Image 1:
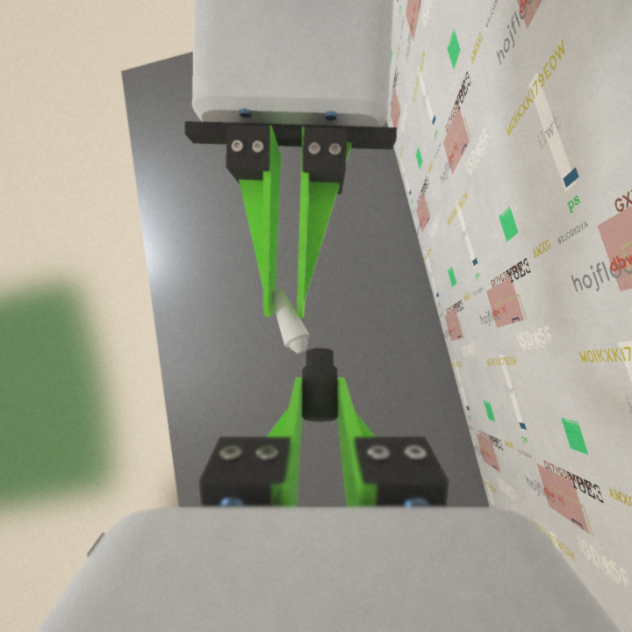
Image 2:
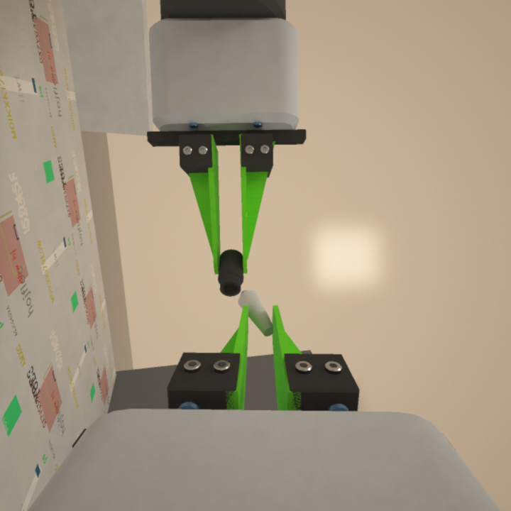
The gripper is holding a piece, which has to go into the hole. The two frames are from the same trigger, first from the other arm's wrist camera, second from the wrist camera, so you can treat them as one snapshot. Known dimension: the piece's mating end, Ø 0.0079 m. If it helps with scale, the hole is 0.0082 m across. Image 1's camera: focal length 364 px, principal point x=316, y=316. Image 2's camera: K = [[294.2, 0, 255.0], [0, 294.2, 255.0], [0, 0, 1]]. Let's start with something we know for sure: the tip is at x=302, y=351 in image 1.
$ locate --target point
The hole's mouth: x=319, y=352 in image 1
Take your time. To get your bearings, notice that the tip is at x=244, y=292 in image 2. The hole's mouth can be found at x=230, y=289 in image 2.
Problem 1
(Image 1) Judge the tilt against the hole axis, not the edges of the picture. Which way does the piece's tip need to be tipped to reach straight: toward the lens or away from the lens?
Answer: Toward the lens, by 3°.
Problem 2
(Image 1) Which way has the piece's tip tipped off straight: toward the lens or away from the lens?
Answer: Away from the lens, by 3°.
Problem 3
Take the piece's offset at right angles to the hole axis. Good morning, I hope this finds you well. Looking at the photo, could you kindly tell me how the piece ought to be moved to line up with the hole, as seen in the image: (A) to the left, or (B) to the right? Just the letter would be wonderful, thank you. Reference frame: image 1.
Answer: B
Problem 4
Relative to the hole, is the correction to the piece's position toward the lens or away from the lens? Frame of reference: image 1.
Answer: Toward the lens
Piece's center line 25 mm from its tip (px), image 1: x=280, y=301
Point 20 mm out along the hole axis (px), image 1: x=319, y=308
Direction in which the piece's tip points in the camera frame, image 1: [0.39, 0.87, -0.31]
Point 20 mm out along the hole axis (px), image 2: x=229, y=318
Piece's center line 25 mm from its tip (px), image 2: x=264, y=324
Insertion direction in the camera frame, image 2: [-0.04, -0.63, 0.77]
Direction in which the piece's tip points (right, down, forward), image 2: [-0.43, -0.52, 0.74]
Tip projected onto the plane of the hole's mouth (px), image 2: x=244, y=291
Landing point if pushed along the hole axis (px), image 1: x=302, y=353
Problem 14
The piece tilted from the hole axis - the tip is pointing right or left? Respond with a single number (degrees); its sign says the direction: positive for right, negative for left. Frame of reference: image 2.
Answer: -23
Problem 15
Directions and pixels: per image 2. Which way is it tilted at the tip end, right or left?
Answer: left
